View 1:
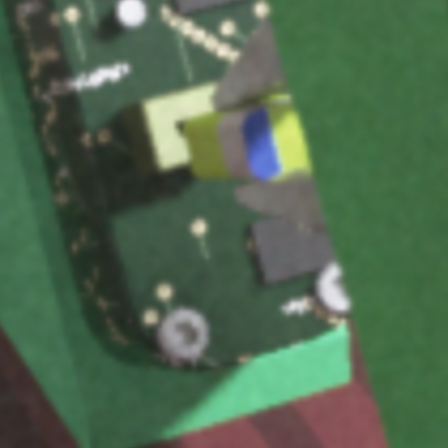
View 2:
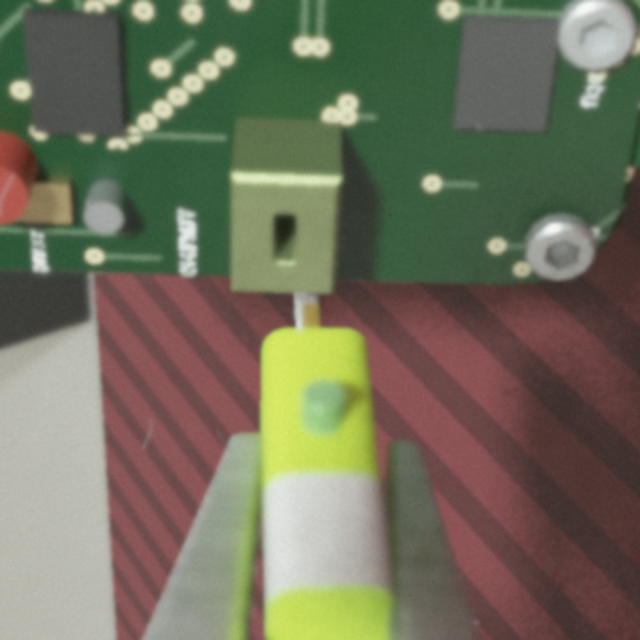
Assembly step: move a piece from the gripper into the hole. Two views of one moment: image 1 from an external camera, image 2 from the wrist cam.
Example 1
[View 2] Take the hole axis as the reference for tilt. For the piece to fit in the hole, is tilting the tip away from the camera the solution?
Yes

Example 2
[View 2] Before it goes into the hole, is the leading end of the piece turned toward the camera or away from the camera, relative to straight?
toward

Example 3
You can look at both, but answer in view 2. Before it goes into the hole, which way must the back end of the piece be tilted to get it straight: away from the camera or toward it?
The back end must be tilted 1.8° toward the camera.

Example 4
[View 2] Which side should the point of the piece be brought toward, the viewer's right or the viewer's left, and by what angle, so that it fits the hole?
The viewer's right, 2.5°

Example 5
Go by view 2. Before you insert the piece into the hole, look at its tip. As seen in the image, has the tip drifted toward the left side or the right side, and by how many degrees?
The left side, 2.5 degrees

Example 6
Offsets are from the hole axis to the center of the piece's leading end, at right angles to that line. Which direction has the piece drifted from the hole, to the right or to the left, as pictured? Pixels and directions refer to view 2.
It has drifted to the right.

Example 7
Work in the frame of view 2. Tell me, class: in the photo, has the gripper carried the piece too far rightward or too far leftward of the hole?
It has carried it too far rightward.

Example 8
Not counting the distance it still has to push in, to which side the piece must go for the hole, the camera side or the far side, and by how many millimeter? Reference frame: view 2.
To the camera side, 0.8 mm.

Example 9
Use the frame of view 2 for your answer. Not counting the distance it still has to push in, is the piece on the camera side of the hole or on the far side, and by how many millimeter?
On the far side, 0.8 mm.
